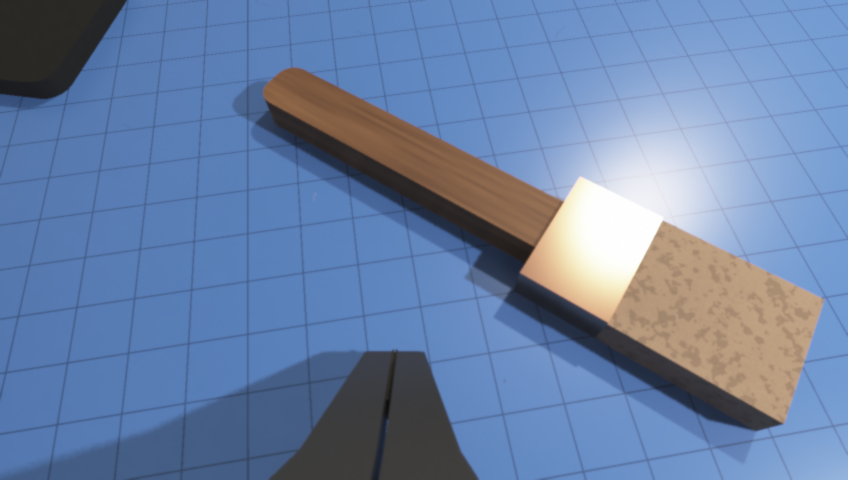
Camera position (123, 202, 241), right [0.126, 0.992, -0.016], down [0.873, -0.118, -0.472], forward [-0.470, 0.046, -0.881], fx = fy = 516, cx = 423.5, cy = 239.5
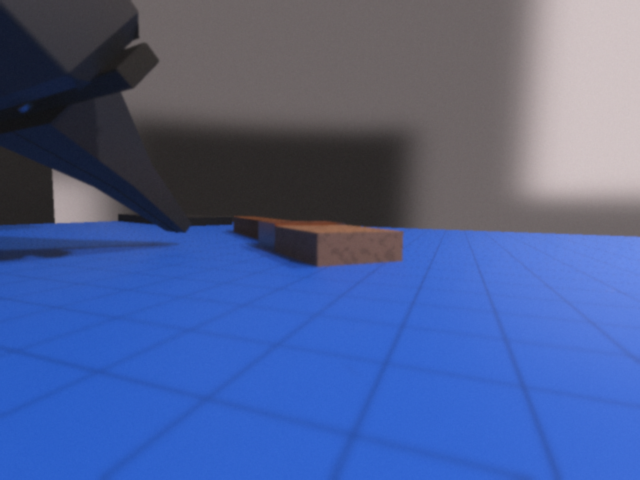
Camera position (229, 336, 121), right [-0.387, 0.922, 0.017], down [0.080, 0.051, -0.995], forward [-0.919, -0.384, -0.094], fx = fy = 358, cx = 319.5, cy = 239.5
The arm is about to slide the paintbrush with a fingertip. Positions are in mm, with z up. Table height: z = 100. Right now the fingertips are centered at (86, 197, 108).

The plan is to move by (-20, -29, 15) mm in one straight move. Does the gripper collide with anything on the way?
No

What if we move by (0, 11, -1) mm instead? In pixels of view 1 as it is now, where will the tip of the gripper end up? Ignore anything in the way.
(437, 353)

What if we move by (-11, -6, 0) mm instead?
(368, 319)

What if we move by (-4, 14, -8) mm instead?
(445, 346)

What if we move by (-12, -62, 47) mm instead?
(39, 269)

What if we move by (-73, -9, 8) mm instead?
(342, 126)
